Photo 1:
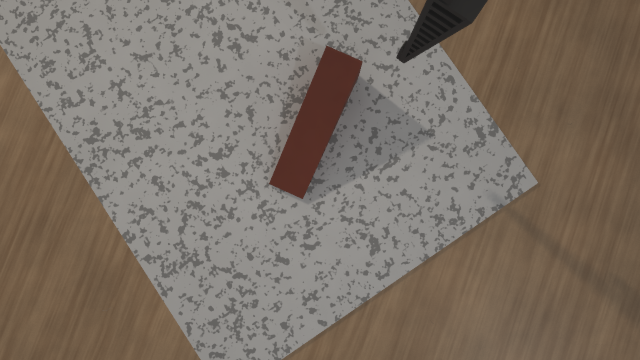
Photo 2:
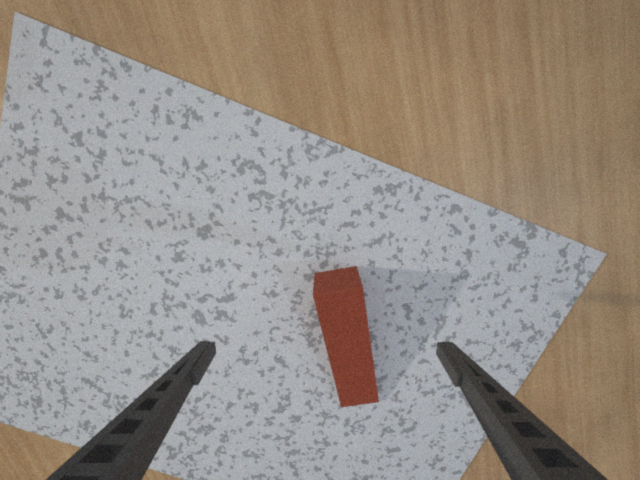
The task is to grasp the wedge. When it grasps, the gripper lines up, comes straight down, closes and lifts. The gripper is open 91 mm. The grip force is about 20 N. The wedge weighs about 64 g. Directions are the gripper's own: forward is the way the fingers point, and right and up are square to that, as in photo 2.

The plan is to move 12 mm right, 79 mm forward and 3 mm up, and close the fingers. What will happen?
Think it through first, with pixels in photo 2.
Open fingertips: [275, 273] and [413, 273]
Their height above the table: 18 mm
Way in: clear.
The fingers overlap it by 19 mm from their tips.
They meet a corner or a slope.
That's too steep for friction to hold.
Answer: It slips out as the fingers close.
